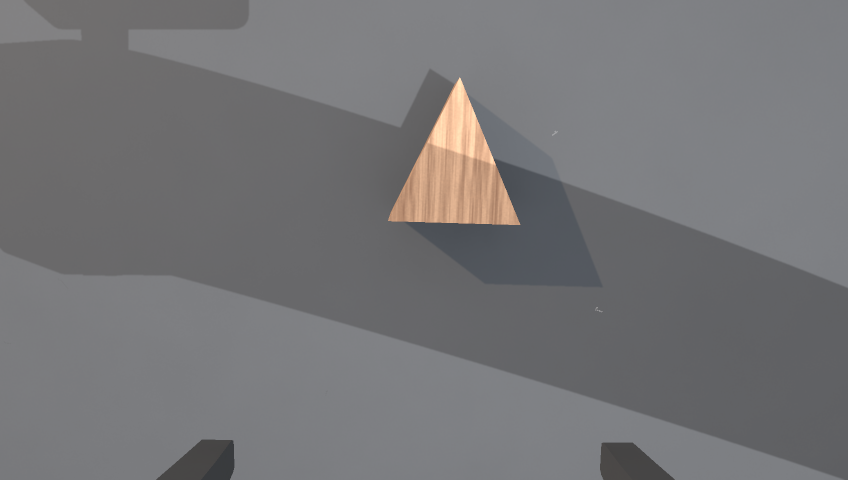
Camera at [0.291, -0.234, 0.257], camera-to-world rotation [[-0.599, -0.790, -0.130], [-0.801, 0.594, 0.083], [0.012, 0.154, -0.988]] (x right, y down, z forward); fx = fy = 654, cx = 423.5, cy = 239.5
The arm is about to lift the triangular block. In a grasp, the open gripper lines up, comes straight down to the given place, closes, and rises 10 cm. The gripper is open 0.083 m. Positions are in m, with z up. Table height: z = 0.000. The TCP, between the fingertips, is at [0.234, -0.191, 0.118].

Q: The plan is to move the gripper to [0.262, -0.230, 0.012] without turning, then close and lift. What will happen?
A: It's held firmly, and lifts cleanly.

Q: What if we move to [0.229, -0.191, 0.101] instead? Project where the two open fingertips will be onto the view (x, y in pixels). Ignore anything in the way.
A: [263, 433] and [590, 435]

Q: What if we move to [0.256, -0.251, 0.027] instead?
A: [397, 186] and [632, 189]

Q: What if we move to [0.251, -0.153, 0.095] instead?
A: [103, 446] and [419, 448]

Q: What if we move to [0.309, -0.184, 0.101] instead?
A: [28, 199] and [377, 204]
